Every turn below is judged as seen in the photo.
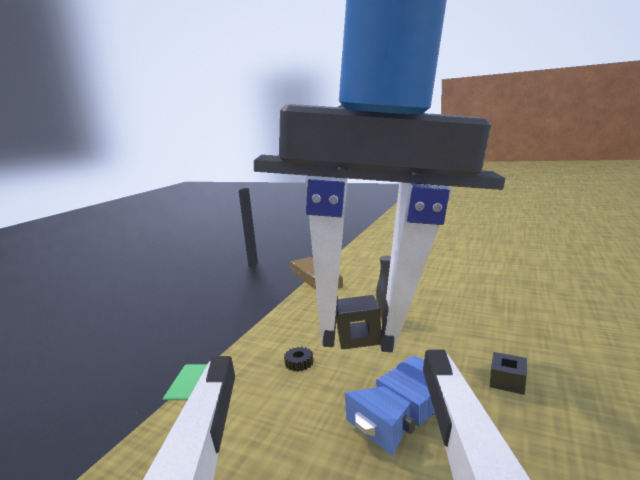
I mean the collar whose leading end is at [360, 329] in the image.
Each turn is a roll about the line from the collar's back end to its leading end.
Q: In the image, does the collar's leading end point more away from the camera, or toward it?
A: Toward
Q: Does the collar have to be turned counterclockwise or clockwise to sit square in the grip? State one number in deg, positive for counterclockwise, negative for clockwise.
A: -9.6
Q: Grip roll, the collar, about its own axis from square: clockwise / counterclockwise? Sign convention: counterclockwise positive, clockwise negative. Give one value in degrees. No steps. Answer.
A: 9.6
